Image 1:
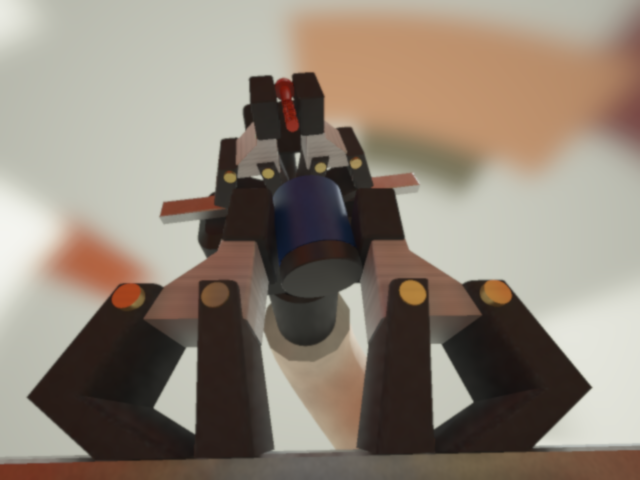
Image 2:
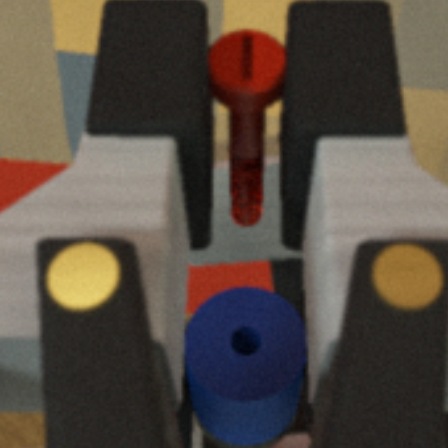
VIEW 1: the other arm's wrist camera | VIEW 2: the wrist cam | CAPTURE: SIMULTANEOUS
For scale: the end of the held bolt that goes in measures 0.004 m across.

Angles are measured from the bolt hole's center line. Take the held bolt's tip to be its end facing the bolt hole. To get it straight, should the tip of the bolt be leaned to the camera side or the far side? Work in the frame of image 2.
Lean it 6° to the camera side.
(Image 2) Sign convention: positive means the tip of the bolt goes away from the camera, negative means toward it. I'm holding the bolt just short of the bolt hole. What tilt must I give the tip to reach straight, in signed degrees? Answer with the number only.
-6
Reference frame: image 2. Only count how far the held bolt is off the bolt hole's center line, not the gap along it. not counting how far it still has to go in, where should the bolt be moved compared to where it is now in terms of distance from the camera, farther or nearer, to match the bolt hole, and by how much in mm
nearer, 3.0 mm
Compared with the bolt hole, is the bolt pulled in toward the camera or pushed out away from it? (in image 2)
Pushed out
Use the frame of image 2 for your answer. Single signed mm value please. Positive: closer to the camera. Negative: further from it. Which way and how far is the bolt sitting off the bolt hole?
-3.0
